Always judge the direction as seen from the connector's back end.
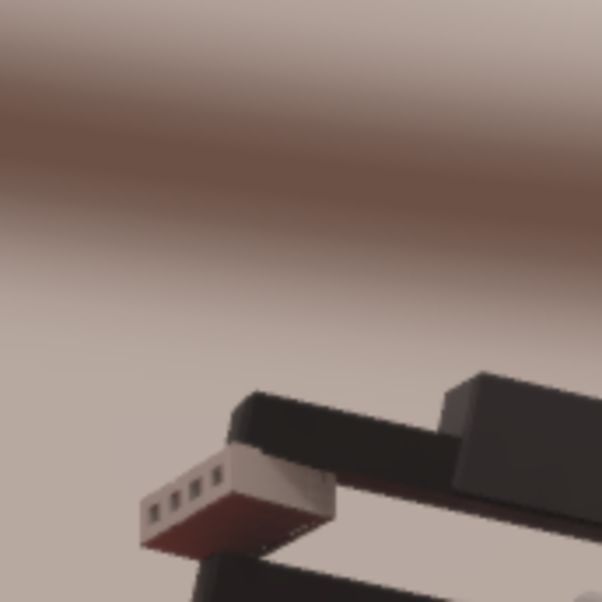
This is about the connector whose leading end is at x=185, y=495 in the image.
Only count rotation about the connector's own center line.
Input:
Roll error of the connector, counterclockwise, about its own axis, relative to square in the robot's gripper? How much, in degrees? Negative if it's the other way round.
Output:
-23

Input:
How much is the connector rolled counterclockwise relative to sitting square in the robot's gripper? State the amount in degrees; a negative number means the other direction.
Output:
-23

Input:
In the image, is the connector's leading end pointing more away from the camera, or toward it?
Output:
toward
